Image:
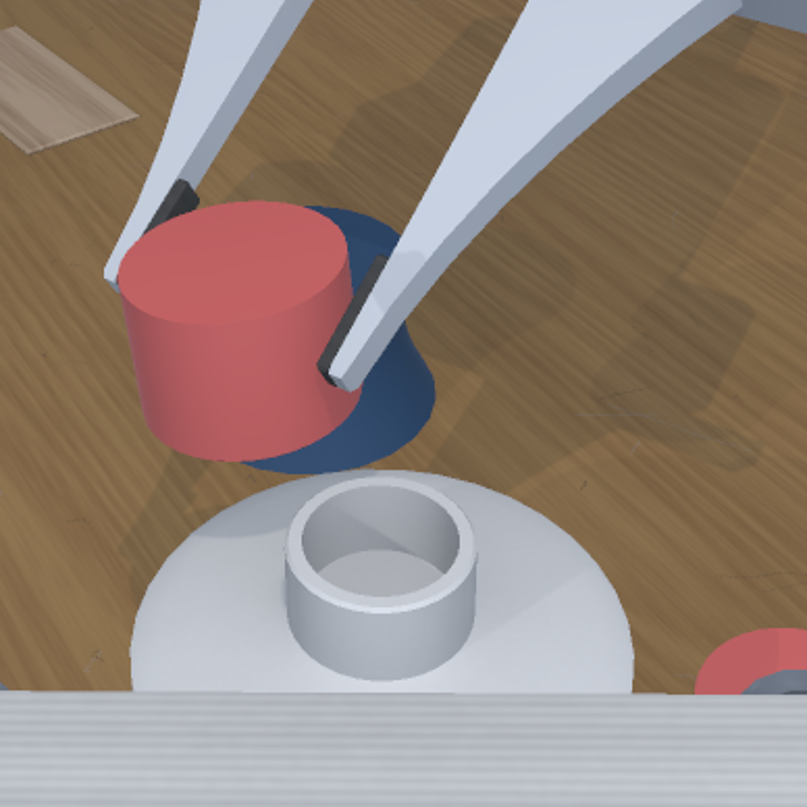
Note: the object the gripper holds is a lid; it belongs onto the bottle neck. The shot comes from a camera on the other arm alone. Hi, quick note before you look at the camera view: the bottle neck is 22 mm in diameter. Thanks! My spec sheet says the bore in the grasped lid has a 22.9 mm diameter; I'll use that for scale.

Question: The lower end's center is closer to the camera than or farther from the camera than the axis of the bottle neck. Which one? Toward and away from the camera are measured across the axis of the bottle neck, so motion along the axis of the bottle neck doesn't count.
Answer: Farther

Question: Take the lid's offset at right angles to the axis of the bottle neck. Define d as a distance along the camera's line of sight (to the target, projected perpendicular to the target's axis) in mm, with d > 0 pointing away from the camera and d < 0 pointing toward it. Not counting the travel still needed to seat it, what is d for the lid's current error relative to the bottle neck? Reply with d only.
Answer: 23

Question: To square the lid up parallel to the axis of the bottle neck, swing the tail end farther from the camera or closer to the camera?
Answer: Closer

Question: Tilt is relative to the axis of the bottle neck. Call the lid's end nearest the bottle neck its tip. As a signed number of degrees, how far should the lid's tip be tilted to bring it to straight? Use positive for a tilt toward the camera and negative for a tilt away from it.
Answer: -1.9°
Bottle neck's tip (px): (380, 538)
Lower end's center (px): (252, 392)
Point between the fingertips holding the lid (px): (222, 333)
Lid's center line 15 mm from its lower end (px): (237, 291)
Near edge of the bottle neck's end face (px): (385, 607)
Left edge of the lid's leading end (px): (143, 403)
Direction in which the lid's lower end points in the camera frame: [0.11, 0.89, 0.43]
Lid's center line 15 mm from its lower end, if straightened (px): (248, 292)
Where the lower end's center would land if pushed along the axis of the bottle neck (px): (253, 414)
